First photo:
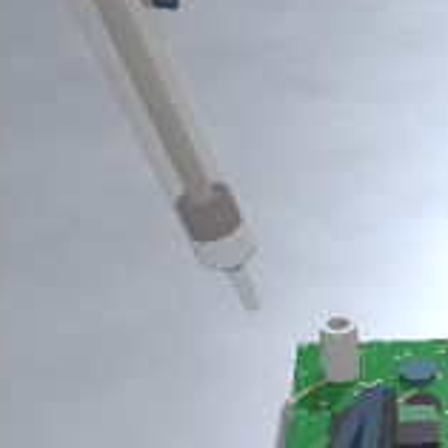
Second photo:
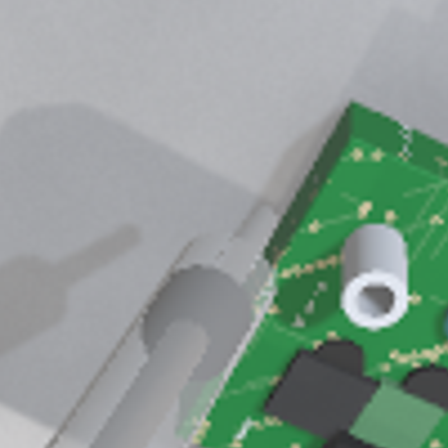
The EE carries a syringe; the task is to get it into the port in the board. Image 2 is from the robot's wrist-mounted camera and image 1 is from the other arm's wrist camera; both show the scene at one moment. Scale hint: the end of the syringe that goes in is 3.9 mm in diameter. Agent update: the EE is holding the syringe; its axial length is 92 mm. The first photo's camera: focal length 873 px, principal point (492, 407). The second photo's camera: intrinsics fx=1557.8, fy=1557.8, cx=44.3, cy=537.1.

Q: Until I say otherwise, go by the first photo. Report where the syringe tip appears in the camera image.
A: (254, 307)
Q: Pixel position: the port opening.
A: (338, 323)
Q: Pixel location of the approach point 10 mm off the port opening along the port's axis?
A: (334, 278)
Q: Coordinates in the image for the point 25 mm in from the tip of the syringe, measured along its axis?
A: (203, 199)
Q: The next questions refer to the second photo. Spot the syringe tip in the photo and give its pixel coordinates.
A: (263, 218)
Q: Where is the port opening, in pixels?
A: (375, 300)
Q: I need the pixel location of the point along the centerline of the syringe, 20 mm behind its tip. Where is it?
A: (204, 311)
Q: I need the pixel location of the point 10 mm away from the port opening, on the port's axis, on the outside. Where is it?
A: (376, 347)
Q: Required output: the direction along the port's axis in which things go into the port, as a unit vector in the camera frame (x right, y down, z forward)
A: [0.15, -0.63, 0.76]
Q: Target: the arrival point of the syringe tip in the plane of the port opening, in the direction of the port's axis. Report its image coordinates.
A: (264, 211)
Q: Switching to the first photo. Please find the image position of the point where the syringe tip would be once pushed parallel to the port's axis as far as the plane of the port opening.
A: (255, 314)
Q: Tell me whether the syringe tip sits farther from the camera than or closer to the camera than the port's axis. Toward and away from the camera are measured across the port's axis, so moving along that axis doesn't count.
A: farther
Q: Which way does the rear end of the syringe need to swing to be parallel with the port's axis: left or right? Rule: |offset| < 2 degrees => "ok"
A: right
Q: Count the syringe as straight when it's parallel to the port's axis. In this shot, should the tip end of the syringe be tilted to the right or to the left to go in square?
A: It should be tilted to the left.
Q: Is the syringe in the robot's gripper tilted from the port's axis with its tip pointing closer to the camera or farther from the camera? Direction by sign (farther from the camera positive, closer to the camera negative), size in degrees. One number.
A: 6
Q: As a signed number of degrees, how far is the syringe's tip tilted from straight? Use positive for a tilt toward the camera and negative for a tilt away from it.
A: -6°
